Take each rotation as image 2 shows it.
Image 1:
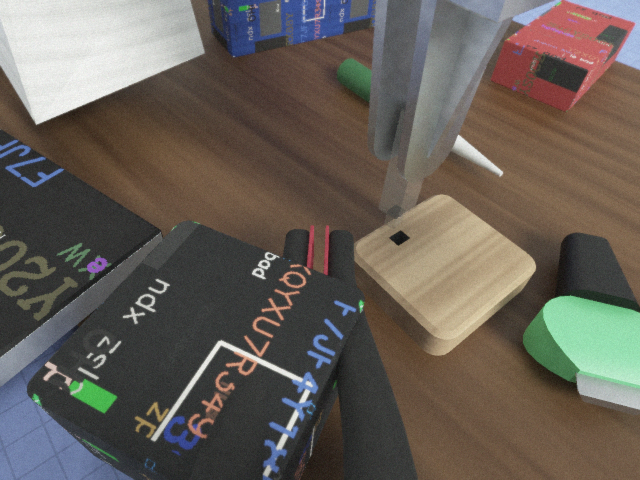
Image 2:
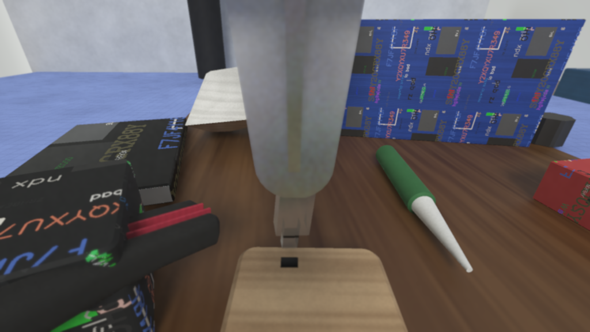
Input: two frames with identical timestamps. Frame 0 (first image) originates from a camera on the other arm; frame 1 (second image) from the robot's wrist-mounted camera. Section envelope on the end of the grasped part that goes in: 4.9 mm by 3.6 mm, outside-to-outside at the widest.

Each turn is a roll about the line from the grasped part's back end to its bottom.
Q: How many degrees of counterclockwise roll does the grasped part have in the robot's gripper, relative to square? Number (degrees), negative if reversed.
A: +10
